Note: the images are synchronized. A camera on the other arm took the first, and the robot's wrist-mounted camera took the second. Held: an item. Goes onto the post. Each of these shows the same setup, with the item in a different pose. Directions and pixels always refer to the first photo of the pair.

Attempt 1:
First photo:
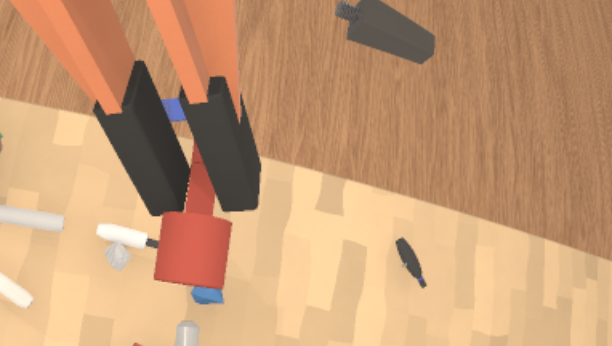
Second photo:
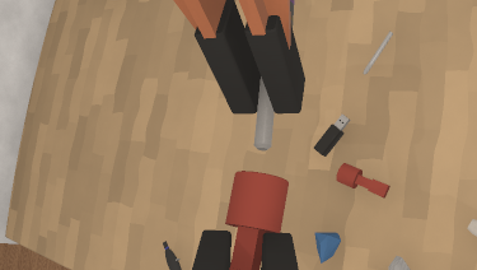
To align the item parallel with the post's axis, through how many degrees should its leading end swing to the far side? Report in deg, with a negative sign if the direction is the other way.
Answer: +1.2

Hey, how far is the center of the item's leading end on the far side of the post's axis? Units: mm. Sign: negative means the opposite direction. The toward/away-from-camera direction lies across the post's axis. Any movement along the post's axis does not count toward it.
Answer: +1.4

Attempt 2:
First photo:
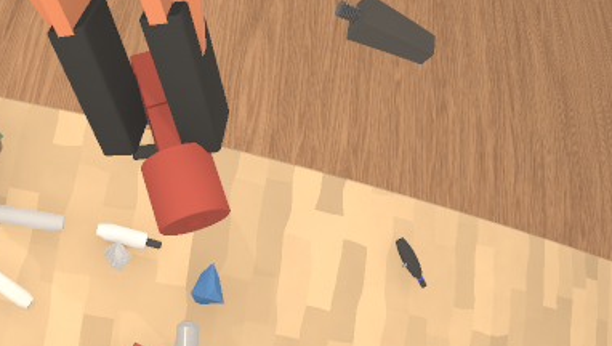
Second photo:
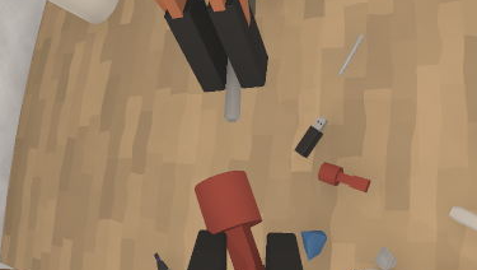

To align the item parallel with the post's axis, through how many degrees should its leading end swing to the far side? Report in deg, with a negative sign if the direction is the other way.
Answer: +8.3

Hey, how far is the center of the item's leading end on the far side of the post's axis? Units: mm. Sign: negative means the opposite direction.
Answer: -6.2

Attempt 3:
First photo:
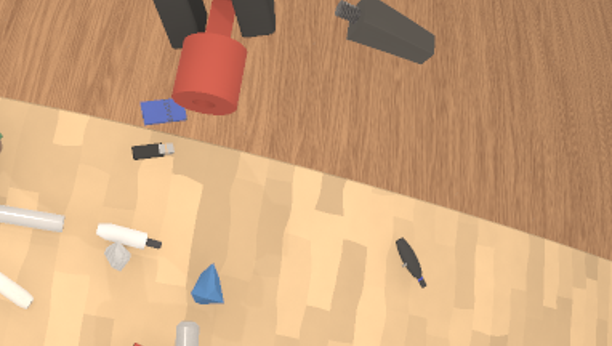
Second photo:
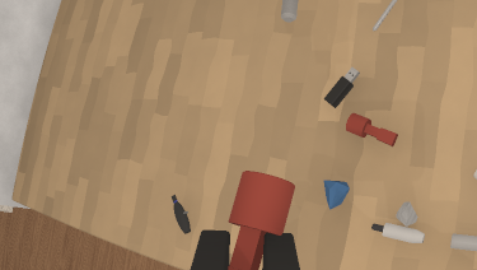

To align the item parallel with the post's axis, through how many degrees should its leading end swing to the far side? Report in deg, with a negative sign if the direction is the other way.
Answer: +1.0

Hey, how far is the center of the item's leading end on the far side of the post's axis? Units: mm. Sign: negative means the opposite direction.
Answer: +4.1

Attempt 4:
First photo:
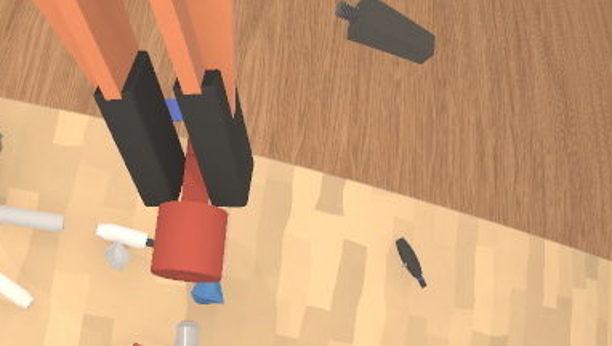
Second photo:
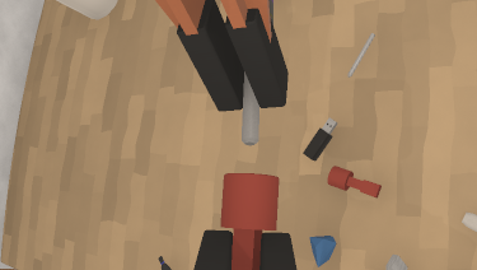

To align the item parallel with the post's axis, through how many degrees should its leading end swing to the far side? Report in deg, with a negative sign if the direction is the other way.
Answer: +8.0

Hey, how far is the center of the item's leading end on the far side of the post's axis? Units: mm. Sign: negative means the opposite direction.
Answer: -0.4
